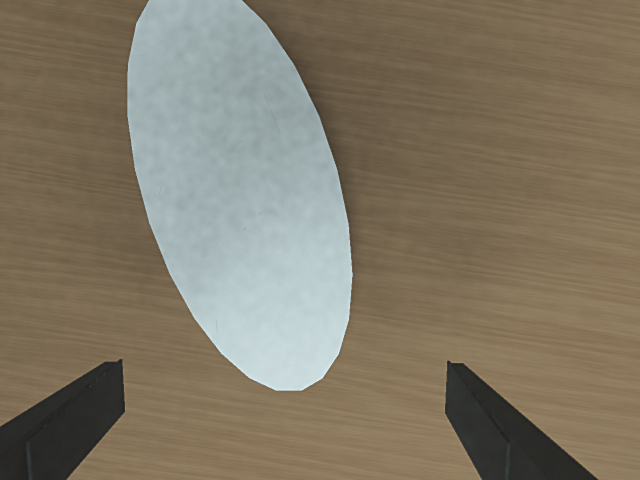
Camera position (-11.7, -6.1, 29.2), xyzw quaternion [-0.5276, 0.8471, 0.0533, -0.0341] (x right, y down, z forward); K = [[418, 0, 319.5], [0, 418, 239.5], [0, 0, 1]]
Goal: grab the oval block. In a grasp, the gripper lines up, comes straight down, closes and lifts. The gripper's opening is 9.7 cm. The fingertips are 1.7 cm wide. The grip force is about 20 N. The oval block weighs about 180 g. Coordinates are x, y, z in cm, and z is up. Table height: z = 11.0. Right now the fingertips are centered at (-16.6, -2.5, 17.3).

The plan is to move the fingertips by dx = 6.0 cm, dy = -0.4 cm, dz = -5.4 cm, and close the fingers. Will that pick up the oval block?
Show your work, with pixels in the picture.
Open fingertips: (122, 195) and (357, 197)
Their height above the table: 0.9 cm
Way in: clear.
The fingers overlap it by 1.2 cm from their tips.
Width at the pads: 7.9 cm
Once gripped, the pads press on it about 10° from head-on.
Weight: about 180 g
Center of mass: (247, 196), 0.0 cm horizontally from the middle of where it's gripped
The pads can hold that.
Answer: Yes
